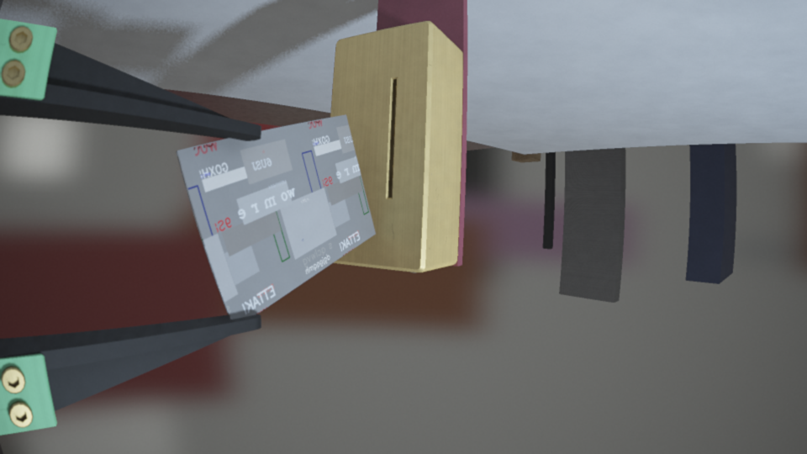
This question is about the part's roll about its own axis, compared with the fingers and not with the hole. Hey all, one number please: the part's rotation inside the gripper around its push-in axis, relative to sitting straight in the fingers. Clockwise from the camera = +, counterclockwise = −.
-5.1°
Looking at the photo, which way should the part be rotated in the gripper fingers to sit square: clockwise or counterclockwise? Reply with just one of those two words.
clockwise
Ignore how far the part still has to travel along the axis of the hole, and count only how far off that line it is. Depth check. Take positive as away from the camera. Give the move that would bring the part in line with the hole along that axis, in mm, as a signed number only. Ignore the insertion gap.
-3.8
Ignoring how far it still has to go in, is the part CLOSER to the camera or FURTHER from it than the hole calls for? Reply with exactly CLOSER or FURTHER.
FURTHER
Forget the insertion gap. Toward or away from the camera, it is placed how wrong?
Too far away from the camera
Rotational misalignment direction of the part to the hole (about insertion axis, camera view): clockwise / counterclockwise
counterclockwise
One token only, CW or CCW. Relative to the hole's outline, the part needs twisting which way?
CW
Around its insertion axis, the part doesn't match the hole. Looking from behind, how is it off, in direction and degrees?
Counter-clockwise by 7.6°
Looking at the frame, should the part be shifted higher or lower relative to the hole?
Higher
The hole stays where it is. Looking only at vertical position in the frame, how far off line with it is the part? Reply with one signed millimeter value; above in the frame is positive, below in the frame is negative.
-20.0 mm
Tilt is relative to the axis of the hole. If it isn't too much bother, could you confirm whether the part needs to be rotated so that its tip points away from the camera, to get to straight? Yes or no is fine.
No
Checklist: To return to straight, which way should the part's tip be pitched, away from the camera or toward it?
The tip should be pitched 6.6° toward the camera.
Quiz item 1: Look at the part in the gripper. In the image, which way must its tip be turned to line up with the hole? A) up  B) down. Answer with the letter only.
B
